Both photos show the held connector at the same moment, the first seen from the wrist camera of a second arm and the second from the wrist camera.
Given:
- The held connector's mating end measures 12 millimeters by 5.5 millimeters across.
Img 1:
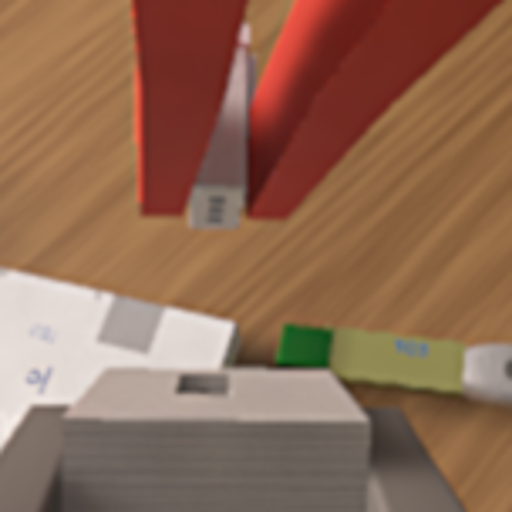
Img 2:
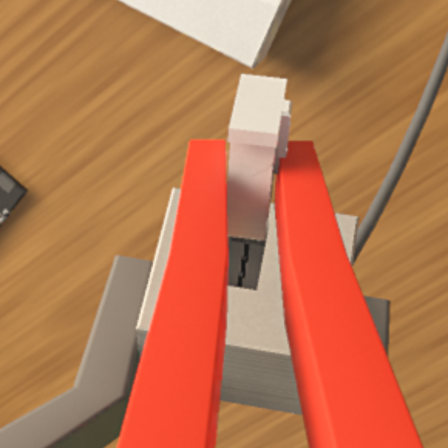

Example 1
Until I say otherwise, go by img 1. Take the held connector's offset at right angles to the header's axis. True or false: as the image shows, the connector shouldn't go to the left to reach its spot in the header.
False
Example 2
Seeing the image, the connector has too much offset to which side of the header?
The right
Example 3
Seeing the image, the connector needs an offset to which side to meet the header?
The left
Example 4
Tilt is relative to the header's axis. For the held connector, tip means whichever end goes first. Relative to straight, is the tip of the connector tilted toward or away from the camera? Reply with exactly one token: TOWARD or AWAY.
TOWARD
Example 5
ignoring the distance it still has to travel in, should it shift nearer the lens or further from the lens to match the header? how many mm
further from the lens, 6.2 mm
